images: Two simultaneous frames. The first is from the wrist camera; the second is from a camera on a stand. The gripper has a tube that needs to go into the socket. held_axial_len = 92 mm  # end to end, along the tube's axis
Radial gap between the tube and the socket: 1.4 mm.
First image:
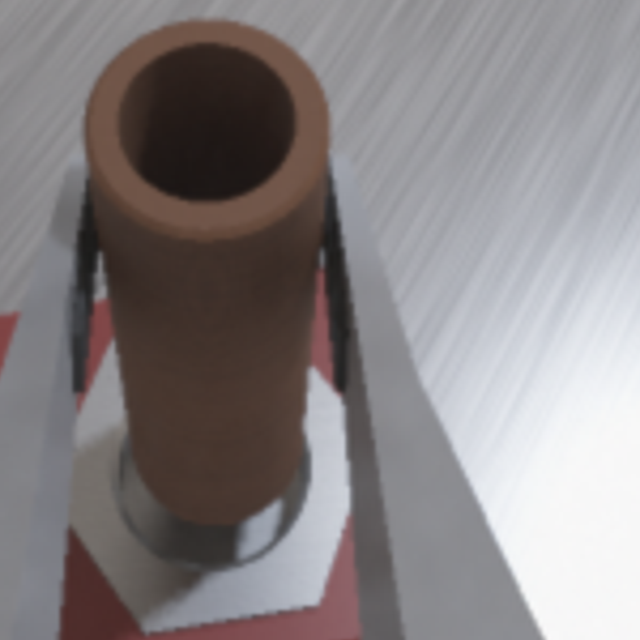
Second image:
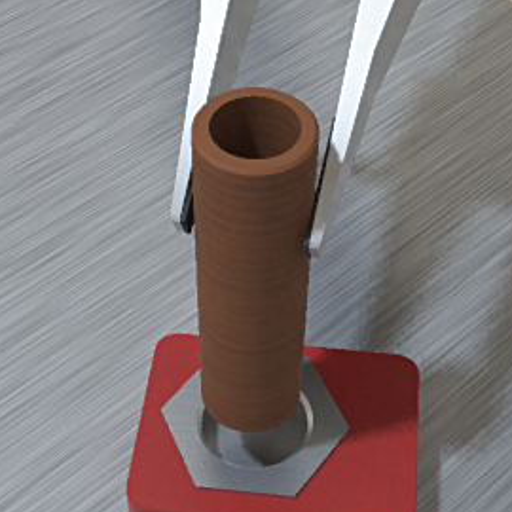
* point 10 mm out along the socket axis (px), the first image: (209,439)
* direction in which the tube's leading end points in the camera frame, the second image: [-0.02, 0.65, 0.76]
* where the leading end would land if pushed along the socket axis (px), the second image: (250,417)
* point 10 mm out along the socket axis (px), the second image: (255,397)
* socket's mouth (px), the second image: (254,418)
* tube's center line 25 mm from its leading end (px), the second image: (251,331)
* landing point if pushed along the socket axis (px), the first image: (218,462)
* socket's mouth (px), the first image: (210,462)
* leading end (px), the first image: (217,433)
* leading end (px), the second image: (250,390)
